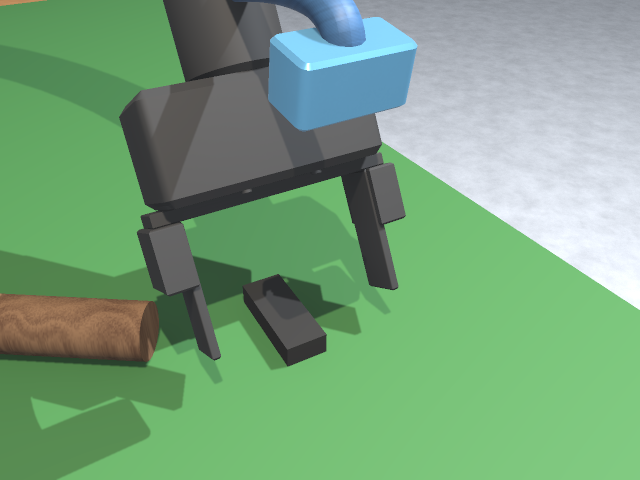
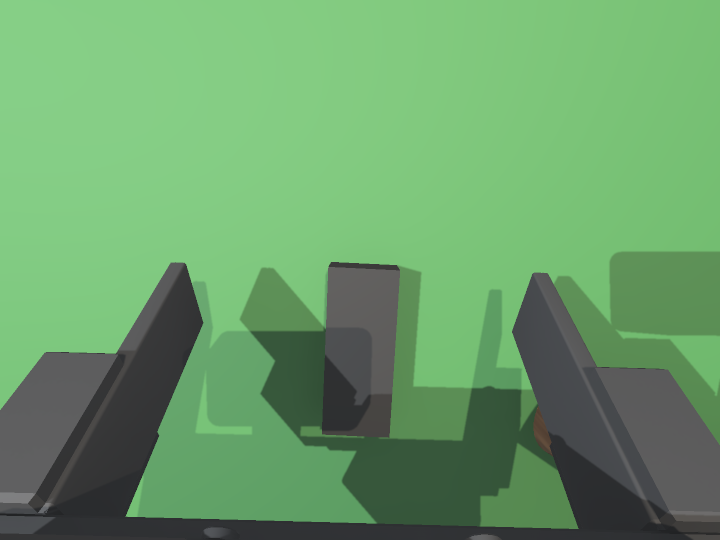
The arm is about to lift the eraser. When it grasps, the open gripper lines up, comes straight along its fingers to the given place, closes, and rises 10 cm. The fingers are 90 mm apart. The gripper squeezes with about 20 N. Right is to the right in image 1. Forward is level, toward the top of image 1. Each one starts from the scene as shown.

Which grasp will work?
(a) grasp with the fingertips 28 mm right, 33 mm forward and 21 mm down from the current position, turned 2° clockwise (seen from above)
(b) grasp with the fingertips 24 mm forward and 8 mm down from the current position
(b)

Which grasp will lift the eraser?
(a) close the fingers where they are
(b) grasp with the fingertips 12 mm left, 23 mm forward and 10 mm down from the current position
(b)

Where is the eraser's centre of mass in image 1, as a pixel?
(282, 317)
